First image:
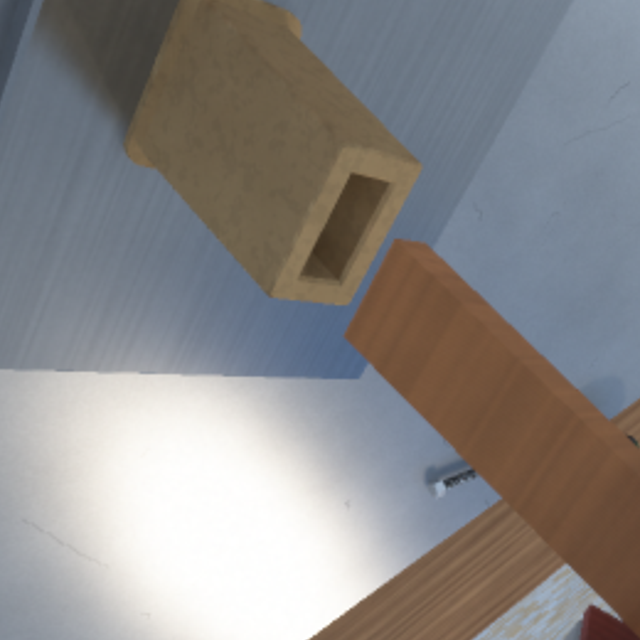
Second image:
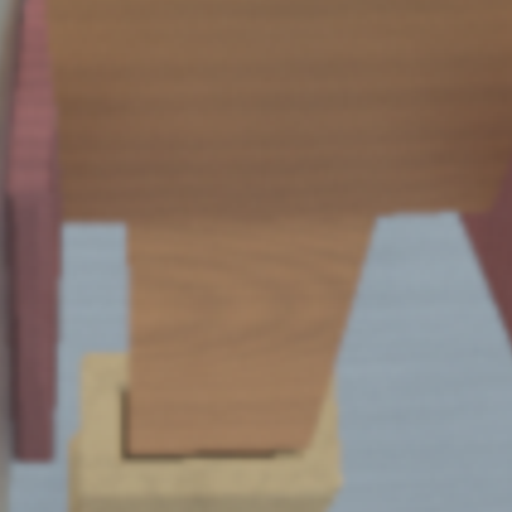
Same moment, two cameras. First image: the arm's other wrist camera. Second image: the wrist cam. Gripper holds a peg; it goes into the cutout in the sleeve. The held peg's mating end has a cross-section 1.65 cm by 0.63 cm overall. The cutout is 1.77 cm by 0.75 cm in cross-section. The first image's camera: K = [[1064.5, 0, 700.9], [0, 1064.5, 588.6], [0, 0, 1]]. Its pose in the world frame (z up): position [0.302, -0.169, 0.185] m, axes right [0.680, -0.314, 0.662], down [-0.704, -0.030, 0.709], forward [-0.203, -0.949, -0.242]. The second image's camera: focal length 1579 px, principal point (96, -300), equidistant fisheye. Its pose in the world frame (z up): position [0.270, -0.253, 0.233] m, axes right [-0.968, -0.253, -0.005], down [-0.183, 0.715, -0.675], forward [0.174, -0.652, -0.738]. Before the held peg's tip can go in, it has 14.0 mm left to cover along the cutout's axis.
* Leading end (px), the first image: (384, 289)
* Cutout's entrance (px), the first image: (346, 231)
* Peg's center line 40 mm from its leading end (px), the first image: (575, 479)
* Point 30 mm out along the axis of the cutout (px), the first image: (471, 365)
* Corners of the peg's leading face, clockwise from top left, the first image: (394, 238), (425, 242), (374, 337), (343, 336)
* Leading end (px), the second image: (218, 420)
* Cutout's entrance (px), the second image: (209, 423)
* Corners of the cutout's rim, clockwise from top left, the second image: (121, 390), (295, 386), (298, 455), (121, 459)
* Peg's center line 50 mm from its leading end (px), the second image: (252, 164)
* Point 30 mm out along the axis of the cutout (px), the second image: (230, 325)
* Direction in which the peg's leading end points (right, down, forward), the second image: [0.02, 0.72, 0.70]
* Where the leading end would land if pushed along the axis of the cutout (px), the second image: (209, 458)
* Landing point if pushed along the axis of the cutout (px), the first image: (326, 227)
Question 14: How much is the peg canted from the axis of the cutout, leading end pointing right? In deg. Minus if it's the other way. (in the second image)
2
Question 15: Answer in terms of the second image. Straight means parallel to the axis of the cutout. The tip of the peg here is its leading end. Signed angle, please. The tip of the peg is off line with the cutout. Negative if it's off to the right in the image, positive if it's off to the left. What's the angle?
-2°
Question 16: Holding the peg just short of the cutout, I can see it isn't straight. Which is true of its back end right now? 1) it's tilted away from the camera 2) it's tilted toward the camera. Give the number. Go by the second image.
1
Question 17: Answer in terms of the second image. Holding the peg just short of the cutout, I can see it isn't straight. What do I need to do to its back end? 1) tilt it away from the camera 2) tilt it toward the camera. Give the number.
2
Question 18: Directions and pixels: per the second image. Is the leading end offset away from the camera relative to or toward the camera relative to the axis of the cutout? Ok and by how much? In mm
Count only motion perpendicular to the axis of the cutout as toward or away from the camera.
Toward, 4 mm
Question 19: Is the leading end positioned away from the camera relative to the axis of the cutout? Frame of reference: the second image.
No
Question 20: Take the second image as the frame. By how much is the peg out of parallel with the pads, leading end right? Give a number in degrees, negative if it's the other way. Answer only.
1
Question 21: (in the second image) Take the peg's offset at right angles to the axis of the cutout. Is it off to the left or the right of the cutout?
right
